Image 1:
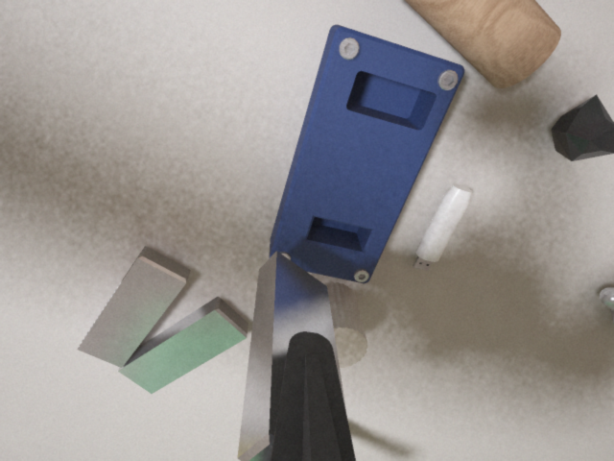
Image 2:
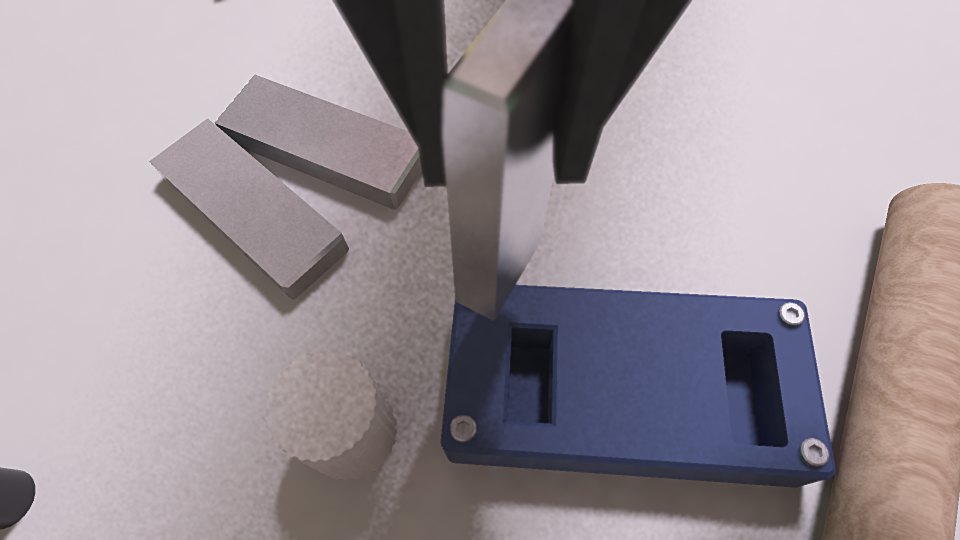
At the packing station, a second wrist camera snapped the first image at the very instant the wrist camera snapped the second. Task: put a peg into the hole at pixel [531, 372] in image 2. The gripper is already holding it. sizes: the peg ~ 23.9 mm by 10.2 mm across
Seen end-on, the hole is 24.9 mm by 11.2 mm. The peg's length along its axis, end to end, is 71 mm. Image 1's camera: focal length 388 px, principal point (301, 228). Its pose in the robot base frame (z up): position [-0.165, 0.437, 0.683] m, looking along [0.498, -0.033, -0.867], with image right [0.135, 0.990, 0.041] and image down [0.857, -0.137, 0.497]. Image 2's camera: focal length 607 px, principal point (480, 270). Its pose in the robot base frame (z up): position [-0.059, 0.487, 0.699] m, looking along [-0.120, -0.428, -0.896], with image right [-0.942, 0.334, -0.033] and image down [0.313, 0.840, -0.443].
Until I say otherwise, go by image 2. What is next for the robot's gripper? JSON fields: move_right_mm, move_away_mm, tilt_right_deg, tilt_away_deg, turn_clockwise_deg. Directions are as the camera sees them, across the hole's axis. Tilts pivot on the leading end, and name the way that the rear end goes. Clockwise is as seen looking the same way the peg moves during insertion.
{"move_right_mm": 9.2, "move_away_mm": -17.6, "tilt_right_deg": -2, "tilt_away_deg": -1, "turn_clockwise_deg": -25}
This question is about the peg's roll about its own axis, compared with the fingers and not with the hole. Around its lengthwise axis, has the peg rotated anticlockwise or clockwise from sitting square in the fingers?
clockwise
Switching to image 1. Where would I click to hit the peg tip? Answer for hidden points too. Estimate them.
(293, 276)
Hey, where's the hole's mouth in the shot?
(339, 236)
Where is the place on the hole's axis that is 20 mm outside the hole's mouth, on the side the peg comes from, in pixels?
(346, 264)
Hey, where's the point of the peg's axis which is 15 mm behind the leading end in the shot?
(294, 301)
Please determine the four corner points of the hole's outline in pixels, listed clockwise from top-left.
(314, 217), (372, 231), (363, 253), (306, 240)
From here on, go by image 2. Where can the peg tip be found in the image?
(499, 273)
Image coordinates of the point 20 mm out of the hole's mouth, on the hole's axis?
(534, 346)
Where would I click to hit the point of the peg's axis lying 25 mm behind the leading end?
(503, 217)
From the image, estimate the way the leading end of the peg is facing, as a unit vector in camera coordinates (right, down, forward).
[-0.01, 0.46, 0.89]
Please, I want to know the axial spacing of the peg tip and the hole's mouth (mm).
21.1
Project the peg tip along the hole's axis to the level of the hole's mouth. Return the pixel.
(499, 307)
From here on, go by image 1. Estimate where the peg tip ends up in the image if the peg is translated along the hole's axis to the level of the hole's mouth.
(292, 245)
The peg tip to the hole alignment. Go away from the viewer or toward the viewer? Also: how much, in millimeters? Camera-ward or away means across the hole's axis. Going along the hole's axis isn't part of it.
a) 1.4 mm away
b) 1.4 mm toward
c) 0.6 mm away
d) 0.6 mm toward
b
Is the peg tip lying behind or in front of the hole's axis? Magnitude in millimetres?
1.4 mm behind
